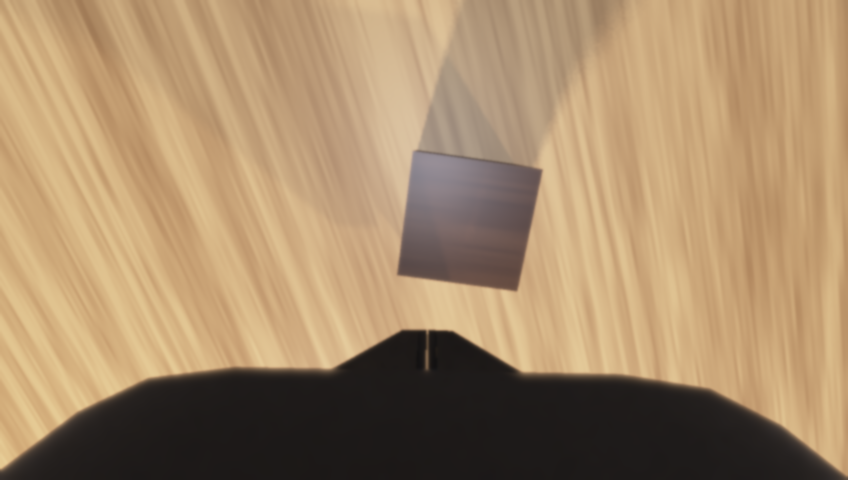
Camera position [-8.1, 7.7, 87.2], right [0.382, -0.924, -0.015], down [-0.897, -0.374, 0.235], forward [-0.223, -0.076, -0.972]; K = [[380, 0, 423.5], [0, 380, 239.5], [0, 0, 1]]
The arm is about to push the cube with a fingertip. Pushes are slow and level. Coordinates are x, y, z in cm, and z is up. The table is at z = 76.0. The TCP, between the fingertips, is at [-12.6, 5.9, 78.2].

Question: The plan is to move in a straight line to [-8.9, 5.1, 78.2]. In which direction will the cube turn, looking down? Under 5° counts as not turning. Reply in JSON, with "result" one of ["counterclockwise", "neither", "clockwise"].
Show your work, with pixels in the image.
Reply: The push goes from [427, 341] to [515, 222].
In the image, it goes mostly up.
The center of mass is at [462, 213]. Projected to the push's height, it's at [464, 219].
The push's line passes right of the center of mass.
Pushing up, right of the center of mass, turns it counterclockwise.
Answer: {"result": "counterclockwise"}
